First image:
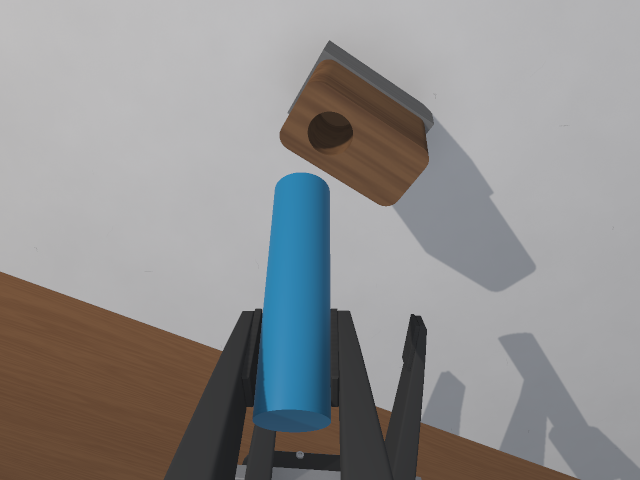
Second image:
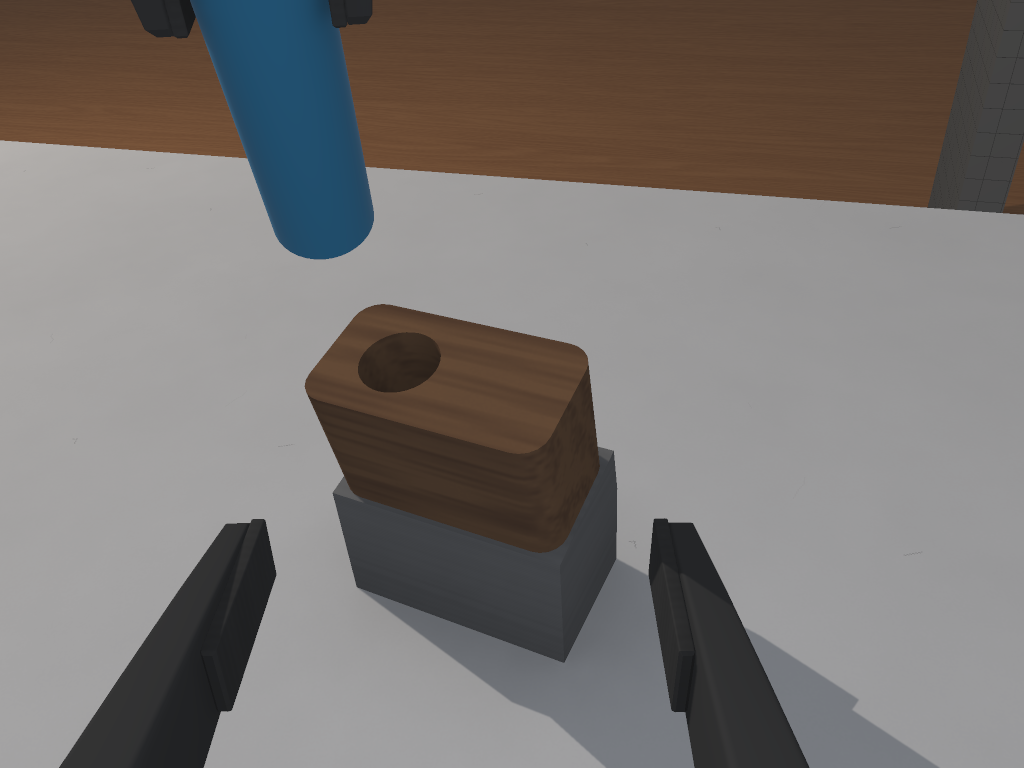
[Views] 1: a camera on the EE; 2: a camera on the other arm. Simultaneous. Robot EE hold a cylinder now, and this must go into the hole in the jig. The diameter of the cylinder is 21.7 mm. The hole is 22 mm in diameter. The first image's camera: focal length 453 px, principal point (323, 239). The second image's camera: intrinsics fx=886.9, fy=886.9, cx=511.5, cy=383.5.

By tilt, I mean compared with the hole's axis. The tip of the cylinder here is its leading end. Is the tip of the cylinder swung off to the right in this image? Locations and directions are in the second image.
No.
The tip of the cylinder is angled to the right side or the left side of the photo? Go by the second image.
It is angled to the left side.
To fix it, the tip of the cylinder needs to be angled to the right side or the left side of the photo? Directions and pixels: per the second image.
It needs to be angled to the right side.
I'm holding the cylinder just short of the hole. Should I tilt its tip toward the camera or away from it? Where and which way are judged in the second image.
Toward the camera.
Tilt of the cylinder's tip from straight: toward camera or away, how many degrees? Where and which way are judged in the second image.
Away, 19°
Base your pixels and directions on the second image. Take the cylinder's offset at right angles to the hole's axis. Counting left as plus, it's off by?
5.8 mm
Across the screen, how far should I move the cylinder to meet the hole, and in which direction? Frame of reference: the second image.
5.8 mm to the right
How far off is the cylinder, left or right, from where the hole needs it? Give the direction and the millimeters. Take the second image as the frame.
5.8 mm left
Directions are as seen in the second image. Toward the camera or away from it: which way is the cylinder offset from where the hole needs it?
Toward
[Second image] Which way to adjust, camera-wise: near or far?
Far.
